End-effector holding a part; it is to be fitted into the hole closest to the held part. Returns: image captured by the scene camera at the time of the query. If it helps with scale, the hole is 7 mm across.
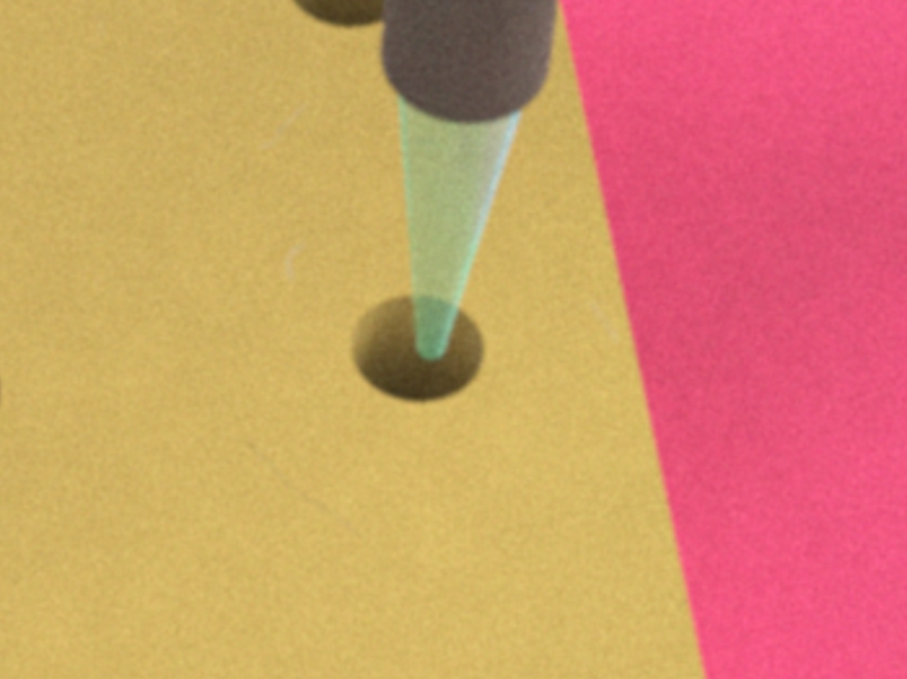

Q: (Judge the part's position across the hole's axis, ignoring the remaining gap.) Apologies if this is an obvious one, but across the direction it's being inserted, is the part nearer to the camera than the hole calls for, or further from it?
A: nearer
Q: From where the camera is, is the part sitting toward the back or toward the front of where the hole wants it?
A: front
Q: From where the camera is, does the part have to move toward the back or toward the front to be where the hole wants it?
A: back
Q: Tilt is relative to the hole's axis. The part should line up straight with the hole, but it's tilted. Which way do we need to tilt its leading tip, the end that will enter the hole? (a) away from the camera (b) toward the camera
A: b
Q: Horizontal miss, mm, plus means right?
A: 0.6 mm
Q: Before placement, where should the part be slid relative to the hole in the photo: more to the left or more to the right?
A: It should be slid more to the left.
